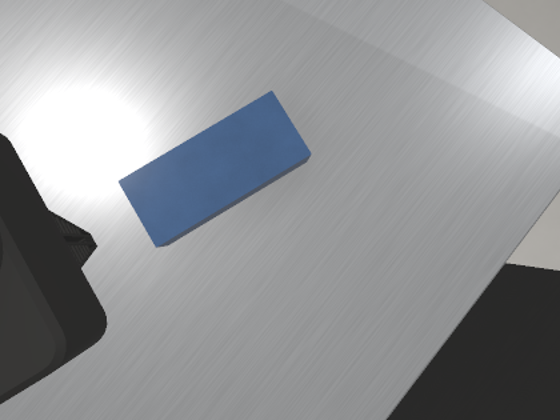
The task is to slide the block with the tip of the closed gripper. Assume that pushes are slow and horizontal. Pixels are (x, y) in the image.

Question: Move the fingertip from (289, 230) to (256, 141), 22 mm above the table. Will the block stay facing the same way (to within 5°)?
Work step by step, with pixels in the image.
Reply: In the image, it goes mostly up.
The center of mass is at (217, 171).
The push's line passes right of the center of mass.
Pushing up, right of the center of mass, turns it counterclockwise.
Answer: No.
